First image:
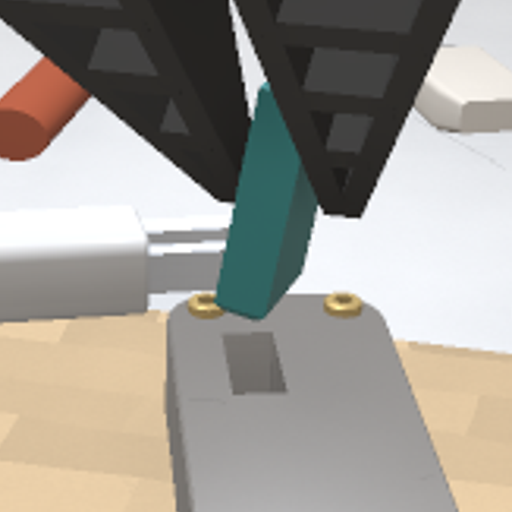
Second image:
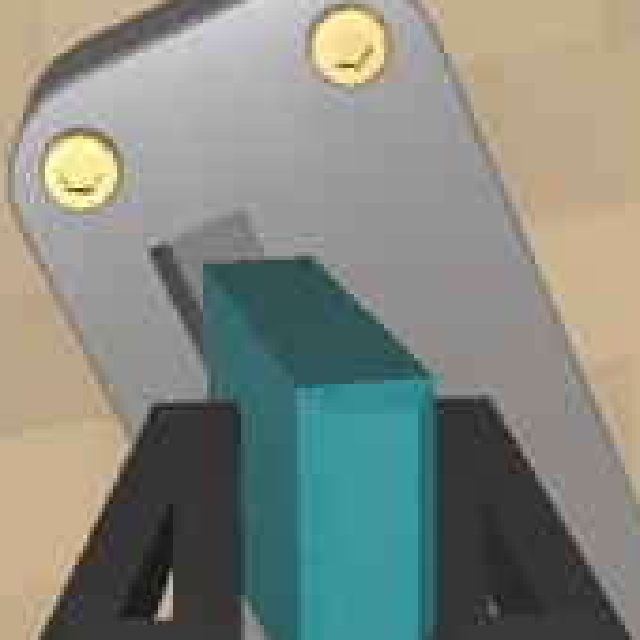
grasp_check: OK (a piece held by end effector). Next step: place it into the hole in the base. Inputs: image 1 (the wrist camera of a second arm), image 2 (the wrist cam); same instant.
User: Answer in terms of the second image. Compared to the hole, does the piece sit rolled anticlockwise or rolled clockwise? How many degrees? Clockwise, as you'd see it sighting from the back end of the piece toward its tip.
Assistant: clockwise, 24 degrees
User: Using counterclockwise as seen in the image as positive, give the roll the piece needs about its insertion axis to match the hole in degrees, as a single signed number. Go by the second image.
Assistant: 24
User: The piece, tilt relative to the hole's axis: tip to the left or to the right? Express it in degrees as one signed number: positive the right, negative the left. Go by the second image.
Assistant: -9
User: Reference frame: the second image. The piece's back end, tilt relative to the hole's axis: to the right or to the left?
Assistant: right
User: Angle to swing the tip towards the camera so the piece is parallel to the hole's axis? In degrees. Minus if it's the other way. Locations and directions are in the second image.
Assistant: 2
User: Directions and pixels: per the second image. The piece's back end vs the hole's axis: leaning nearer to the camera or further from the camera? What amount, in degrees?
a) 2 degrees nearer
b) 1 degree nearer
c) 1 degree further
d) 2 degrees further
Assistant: a
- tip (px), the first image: (257, 295)
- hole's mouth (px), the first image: (253, 362)
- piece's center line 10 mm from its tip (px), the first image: (273, 222)
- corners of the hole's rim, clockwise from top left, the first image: (221, 332), (272, 332), (287, 393), (232, 394)
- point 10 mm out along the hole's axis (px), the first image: (257, 291)
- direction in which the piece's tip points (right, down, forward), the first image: [-0.18, 0.87, 0.47]
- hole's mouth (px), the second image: (249, 341)
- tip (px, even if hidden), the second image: (256, 388)
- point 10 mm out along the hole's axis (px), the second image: (256, 391)
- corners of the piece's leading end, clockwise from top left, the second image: (219, 276), (288, 271), (292, 495), (225, 500)
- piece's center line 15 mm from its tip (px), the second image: (308, 463)
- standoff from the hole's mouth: 9.4 mm
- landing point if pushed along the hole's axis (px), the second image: (250, 340)
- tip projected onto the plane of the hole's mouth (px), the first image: (253, 362)
